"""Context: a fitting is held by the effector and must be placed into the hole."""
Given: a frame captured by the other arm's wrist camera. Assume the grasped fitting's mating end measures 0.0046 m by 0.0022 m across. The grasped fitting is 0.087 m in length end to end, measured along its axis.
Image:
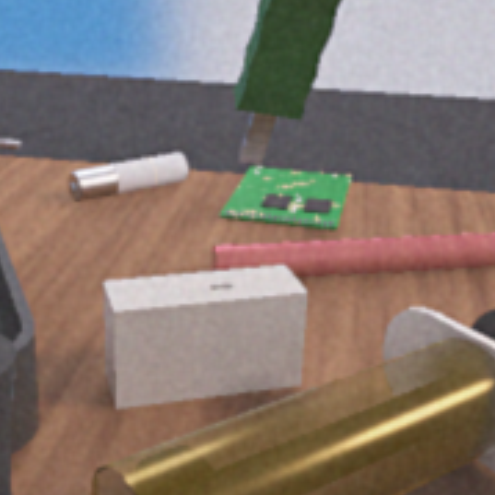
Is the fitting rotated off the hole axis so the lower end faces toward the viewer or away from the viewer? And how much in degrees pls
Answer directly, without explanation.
Away, 20°
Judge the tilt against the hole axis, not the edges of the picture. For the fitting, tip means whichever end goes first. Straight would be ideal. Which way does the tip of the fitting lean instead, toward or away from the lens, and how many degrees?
Away from the lens, 20°
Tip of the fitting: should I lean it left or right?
Right.
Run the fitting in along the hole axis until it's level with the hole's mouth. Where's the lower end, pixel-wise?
(244, 277)
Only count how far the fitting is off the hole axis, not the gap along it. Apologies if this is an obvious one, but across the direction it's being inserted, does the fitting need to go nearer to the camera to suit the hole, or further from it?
nearer
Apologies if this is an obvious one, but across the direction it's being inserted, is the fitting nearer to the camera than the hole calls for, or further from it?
further
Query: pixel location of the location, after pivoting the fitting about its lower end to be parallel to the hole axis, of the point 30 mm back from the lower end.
(256, 11)
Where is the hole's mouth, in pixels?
(221, 286)
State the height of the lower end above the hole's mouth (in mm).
26.6 mm
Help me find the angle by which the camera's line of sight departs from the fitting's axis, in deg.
55°
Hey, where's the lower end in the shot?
(249, 160)
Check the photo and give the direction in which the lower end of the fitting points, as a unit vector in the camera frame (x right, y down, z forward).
[-0.22, 0.73, 0.65]
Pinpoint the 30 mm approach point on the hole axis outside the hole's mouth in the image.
(225, 150)
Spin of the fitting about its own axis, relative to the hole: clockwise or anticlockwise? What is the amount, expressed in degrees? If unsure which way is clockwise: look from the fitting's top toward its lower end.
Hard to tell from this view: somewhere between 56° clockwise and 2° anticlockwise. A closer look or another angle would help.
